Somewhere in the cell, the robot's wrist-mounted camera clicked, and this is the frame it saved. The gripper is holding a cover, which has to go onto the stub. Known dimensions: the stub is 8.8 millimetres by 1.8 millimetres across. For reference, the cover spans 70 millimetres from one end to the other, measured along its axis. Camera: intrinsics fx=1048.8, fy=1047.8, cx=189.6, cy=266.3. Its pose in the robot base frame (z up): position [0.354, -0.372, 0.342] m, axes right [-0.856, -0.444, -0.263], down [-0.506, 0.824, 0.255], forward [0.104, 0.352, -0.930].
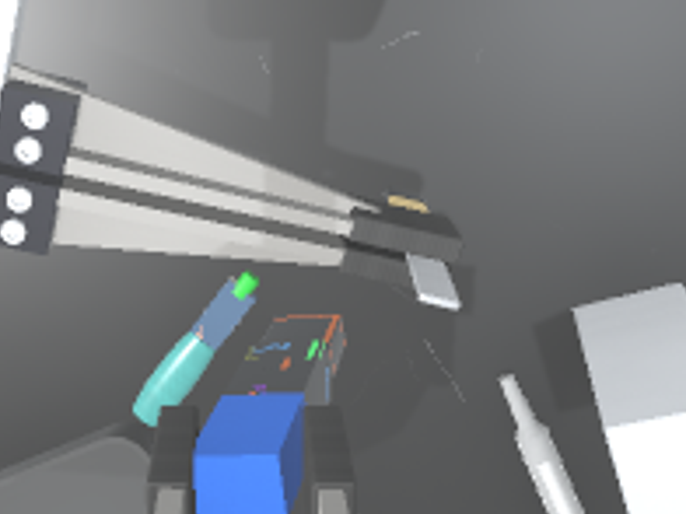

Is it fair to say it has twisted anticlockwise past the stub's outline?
Yes
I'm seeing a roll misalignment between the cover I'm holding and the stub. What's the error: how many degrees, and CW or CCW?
23° CCW
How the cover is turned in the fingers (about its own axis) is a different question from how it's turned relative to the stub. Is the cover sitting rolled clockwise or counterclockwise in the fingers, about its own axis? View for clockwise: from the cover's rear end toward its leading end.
counterclockwise
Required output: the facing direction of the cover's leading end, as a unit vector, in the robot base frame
[0.01, -0.03, -1.00]
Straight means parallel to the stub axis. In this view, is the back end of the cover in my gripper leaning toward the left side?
Yes
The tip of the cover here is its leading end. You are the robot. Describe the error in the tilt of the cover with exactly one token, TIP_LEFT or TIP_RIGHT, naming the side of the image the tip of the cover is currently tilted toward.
TIP_RIGHT
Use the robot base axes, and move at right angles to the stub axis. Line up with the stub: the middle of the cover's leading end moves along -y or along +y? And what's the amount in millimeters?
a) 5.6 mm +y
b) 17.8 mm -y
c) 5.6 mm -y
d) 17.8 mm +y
b
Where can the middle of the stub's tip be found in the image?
(439, 302)
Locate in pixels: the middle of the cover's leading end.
(309, 331)
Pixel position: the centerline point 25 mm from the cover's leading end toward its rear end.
(289, 376)
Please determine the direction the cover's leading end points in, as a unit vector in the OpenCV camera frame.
[0.26, -0.29, 0.92]
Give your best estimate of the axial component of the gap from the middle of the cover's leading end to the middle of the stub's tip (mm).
3.2
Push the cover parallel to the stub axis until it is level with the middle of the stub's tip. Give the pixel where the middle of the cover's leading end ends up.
(309, 325)
